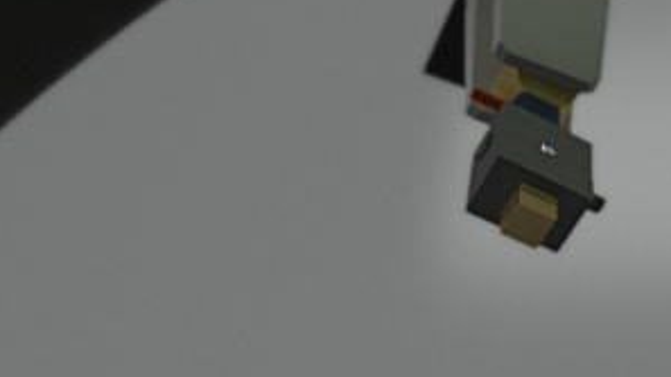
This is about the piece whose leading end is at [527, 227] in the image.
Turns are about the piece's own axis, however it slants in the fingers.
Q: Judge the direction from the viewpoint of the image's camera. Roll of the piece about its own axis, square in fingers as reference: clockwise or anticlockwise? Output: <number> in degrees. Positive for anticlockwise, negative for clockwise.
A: -6
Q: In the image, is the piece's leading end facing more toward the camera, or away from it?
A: Toward
